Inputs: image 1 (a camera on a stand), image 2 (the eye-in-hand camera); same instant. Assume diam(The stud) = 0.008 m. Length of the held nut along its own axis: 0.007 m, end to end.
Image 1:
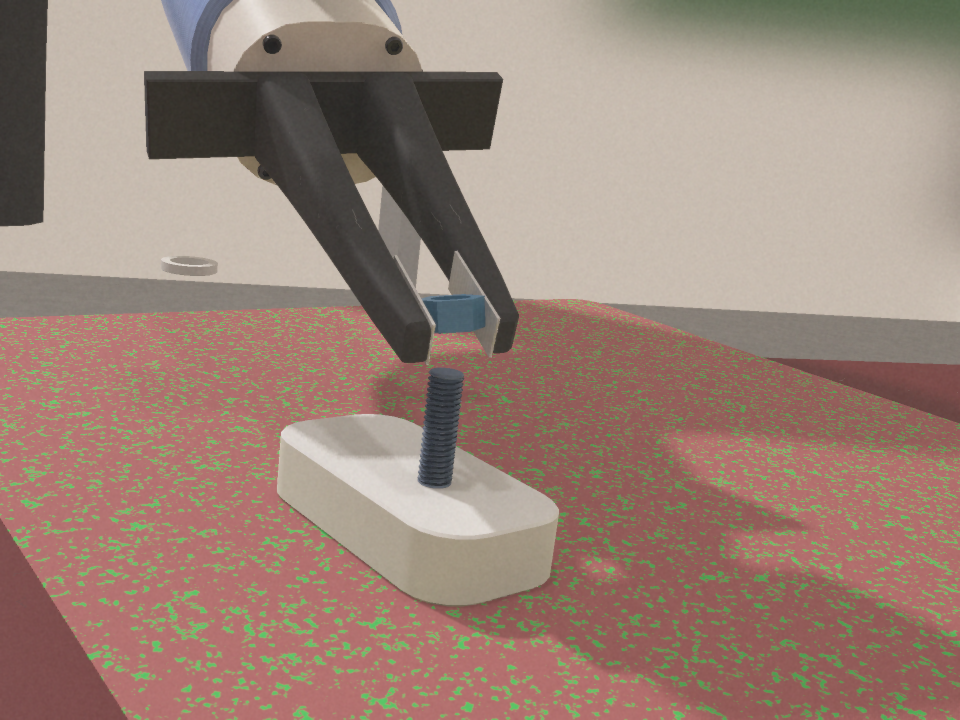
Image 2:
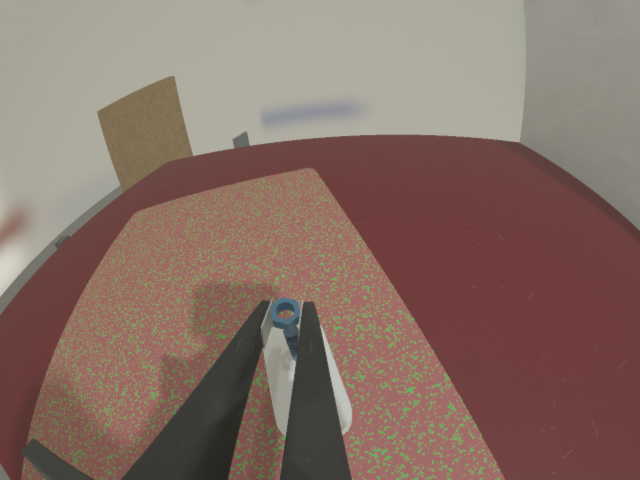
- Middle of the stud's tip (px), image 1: [446, 372]
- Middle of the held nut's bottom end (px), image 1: [452, 329]
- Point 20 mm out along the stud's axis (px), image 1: [457, 281]
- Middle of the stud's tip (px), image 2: [290, 330]
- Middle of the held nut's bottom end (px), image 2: [286, 317]
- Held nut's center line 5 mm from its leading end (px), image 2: [285, 312]
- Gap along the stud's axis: 10 mm
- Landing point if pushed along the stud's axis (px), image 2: [290, 330]
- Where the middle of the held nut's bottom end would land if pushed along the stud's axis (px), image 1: [447, 372]

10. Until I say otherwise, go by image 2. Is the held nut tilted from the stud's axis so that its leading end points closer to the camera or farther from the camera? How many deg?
Farther, 10 degrees

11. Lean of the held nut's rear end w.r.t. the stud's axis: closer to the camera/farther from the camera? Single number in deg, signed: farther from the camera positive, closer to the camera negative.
-10

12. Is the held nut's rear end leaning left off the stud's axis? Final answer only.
No
